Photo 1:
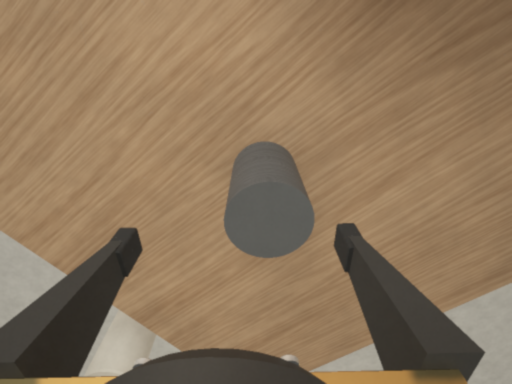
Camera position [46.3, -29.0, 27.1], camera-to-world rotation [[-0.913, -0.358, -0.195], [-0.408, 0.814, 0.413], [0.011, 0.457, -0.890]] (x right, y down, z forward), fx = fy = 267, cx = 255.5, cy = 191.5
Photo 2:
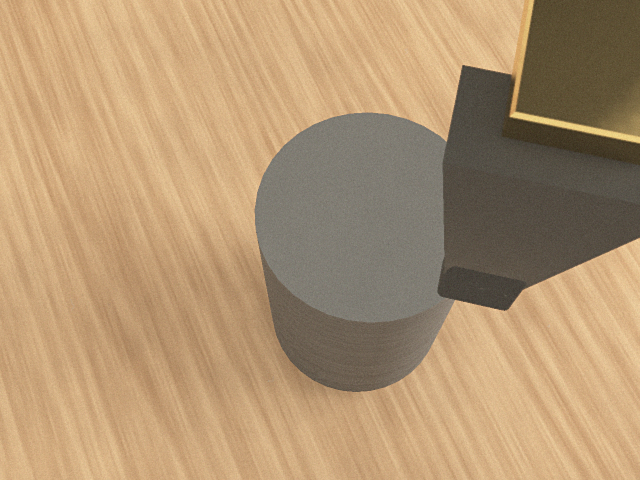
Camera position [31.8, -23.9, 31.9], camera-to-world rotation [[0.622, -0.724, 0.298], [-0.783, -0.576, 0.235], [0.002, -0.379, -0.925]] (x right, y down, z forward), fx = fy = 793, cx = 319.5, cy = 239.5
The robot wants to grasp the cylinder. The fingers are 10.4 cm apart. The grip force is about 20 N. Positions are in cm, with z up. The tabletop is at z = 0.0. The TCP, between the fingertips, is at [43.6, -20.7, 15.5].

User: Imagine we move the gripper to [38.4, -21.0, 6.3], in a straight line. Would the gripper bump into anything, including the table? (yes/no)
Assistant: yes
